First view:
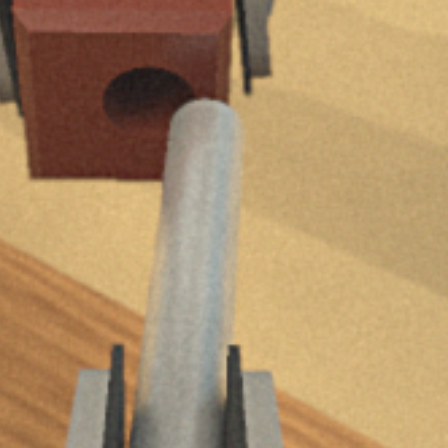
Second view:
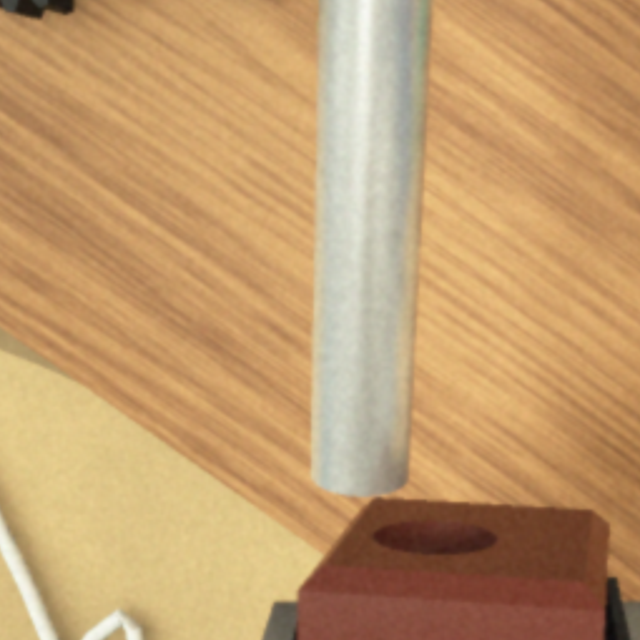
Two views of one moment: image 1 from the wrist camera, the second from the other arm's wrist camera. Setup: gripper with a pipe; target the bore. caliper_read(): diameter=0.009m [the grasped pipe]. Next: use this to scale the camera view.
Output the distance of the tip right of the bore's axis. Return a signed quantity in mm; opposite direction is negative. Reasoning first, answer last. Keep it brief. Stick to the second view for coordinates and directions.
Tip at (359, 475), bore at (435, 536)
Gap along the axis ≈ 5.5 mm
Pushed straight in, it lands at (359, 533)
Its miss has a component of 75.9 px left
Scale that way ≈ 10.89 px/mm
Offset = 75.9 / 10.89 = 7.0 mm
So: -7.0

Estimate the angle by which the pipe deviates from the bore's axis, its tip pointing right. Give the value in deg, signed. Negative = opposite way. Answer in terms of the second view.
-2

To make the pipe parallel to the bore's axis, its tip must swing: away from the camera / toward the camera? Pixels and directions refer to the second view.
toward

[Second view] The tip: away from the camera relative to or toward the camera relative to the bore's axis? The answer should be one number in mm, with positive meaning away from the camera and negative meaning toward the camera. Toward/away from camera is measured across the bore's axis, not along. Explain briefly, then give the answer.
The second view: tip at (359, 475), bore at (435, 536)
The first view: tip at (206, 132), bore at (149, 103)
Let g be the gap along the axis, d the offset away from the second view's camera, and s the offset to the right in the second view
s ≈ -7.0 mm
In the second view it looks 5.4 mm out along the axis: 0.96 g + 0.27 d + 0.01 s = 5.4
In the first view it looks 3.2 mm out along the axis: 0.67 g + 0.73 d + 0.14 s = 3.2
Solving: g = 5.5 mm, d = 0.7 mm
So: 0.7
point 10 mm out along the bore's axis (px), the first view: (147, 160)
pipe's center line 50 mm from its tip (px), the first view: (180, 423)
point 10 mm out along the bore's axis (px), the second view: (437, 429)
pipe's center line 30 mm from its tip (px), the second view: (371, 140)
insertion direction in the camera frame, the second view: [-0.03, 0.97, 0.25]
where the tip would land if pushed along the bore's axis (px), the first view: (206, 101)
